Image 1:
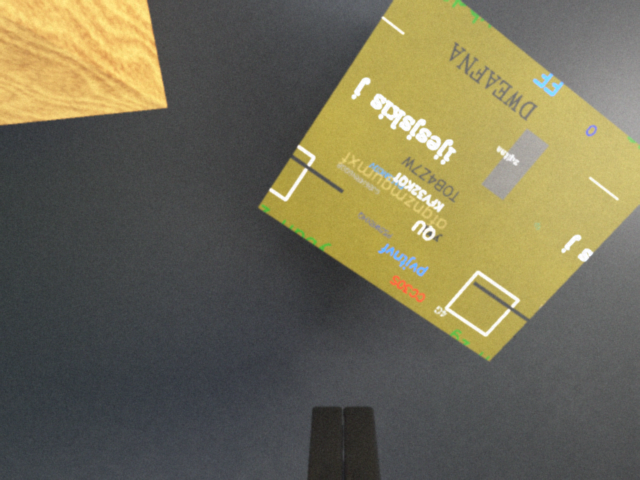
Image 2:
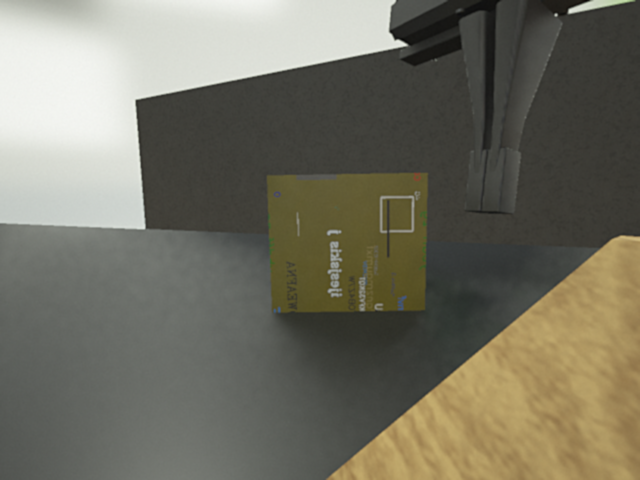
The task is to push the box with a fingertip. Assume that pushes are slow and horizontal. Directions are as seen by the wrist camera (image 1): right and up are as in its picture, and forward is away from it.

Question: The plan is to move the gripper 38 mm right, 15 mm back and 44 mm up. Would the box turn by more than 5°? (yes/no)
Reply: yes
